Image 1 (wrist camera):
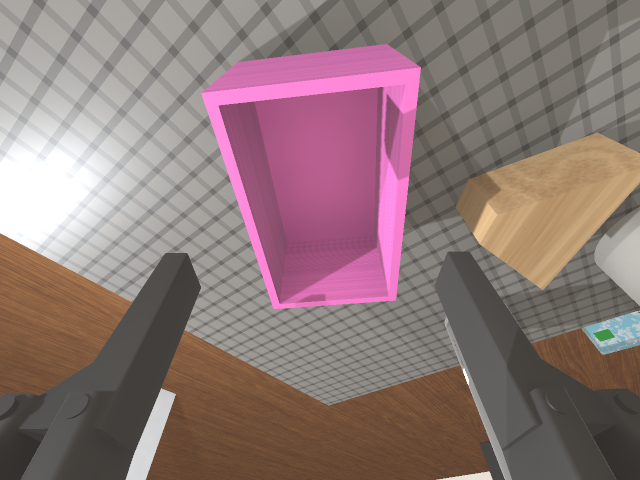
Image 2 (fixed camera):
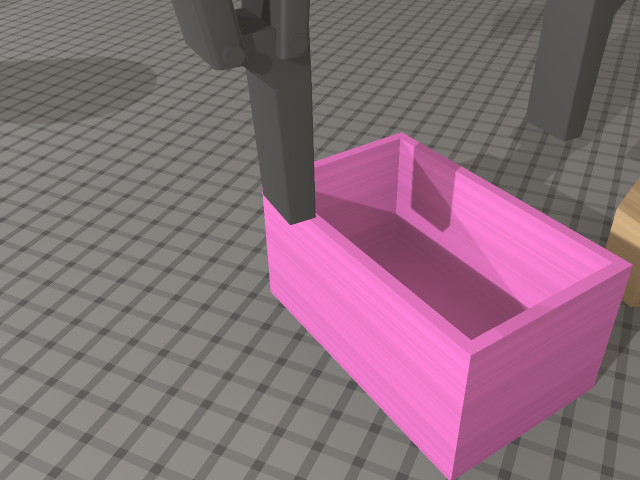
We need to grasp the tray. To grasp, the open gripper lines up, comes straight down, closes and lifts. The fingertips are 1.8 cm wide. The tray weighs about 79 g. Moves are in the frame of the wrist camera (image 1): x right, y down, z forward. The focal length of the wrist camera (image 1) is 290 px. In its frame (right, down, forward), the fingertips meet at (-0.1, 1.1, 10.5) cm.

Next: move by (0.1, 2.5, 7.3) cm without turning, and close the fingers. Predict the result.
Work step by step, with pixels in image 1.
Open fingertips: (248, 299) and (393, 298)
Their height above the table: 3.6 cm
Way in: clear.
Between the pads: nothing. They close 0.4 cm to the side of it.
Answer: The fingers miss it, and close on air.
